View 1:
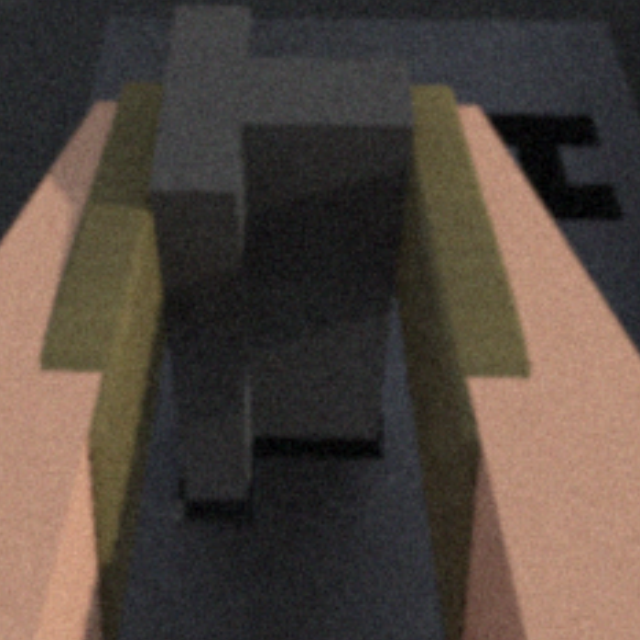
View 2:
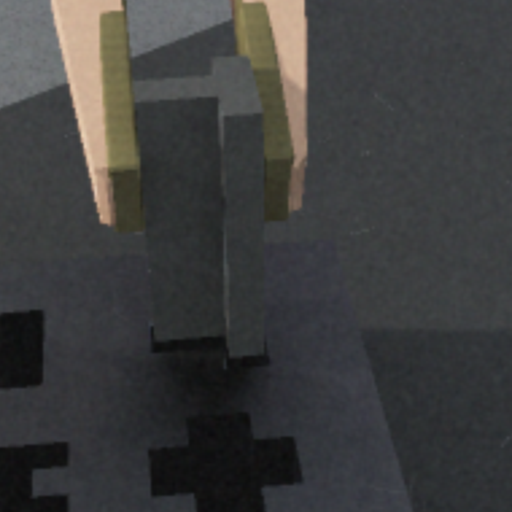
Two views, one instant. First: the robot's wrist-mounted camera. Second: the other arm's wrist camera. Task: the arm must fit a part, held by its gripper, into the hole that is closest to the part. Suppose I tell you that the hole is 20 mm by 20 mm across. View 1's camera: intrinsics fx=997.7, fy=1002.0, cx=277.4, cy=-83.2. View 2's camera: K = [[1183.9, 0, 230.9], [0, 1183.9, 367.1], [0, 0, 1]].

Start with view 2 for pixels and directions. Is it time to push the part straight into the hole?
Yes. It's lined up and straight, so guide it straight in.
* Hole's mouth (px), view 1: (283, 416)
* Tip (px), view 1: (284, 403)
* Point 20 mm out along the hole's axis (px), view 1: (284, 311)
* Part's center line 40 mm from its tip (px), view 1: (286, 155)
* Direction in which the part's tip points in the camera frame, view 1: [0.00, 0.80, 0.60]
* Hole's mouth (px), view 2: (206, 332)
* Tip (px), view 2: (205, 325)
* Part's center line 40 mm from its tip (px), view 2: (197, 131)
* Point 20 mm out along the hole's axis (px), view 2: (202, 243)
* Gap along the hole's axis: 2 mm
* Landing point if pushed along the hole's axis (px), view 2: (206, 333)
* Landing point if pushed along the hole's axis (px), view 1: (283, 413)
